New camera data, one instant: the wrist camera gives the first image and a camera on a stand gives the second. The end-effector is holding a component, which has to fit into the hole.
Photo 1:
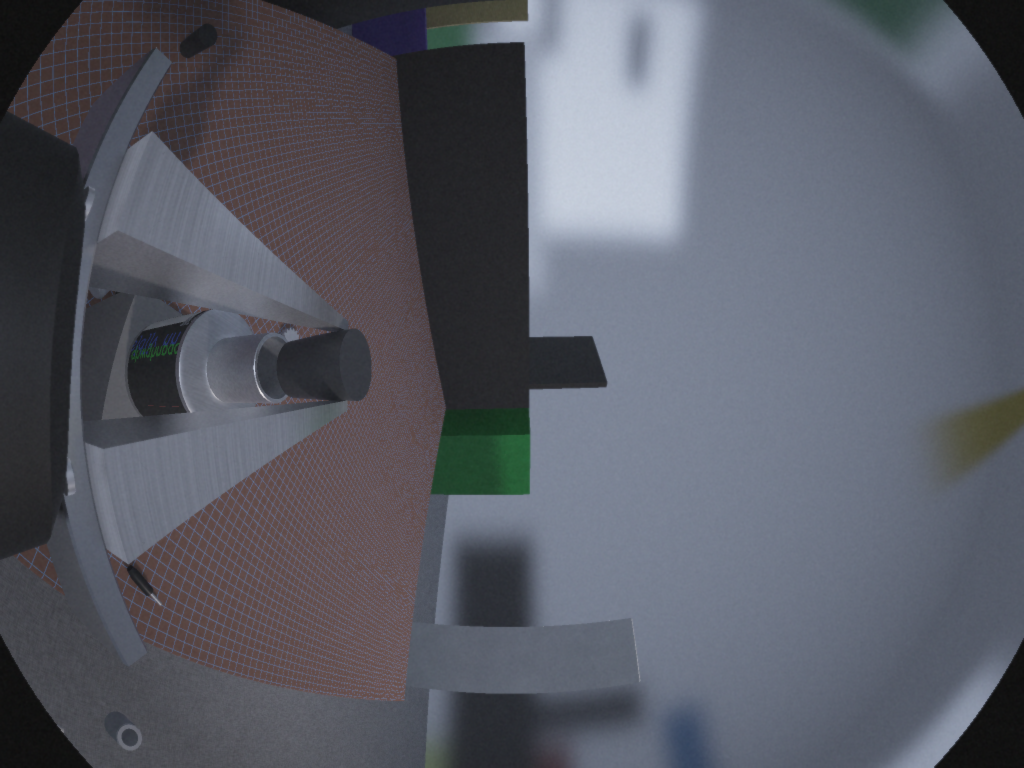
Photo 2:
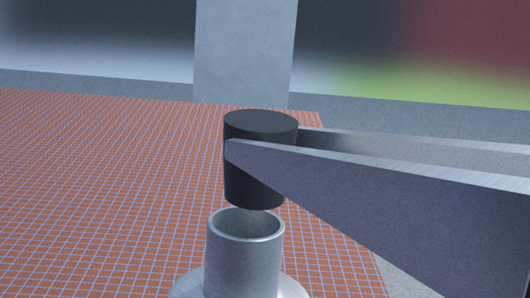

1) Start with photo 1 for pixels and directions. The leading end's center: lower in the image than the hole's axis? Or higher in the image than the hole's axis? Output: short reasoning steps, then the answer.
Leading end at [293, 369], hole at [276, 367]
Gap along the axis ≈ 11.7 mm
Pushed straight in, it lands at [273, 370]
Its miss has a component of 2.5 px toward the bottom of the picture
Scale that way ≈ 2.28 px/mm
Offset = 2.5 / 2.28 = 1.1 mm
Answer: Lower

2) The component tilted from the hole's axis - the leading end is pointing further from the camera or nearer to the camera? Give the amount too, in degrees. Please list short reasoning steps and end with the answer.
Leading end at [293, 369]
30 mm back along its center line: [352, 364]
If it were straight, that would be at [353, 366]
The difference has a component of 0.5 px nearer to the camera
At about 1.1 px/mm, that's 0.5 / 1.1 = 0.5 mm
Its back end leans asin(0.5 / 30) = 1° that way, so its leading end points further from the camera
Answer: 1 deg further

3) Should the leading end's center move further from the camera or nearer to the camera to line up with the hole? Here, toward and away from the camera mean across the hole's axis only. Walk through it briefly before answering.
Photo 1: leading end at [293, 369], hole at [276, 367]
Photo 2: leading end at [254, 196], hole at [246, 222]
Let g be the gap along the axis, d the offset away from photo 1's camera, and s the offset downward in photo 1
s ≈ 1.1 mm
In photo 1 it looks 7.7 mm out along the axis: 0.78 g + 0.63 d = 7.7
In photo 2 it looks 2.5 mm across the axis (right is positive): -0.82 d + 0.58 s = 2.5
Solving: g = 11.7 mm, d = -2.3 mm
Answer: Further
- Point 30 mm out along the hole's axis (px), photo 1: [331, 365]
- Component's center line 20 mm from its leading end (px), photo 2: [258, 149]
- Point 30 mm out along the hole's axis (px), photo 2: [252, 152]
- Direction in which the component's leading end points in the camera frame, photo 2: [-0.08, 0.93, 0.35]
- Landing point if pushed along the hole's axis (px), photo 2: [252, 222]

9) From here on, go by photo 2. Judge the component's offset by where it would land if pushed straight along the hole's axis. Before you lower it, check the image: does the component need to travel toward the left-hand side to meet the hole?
Yes
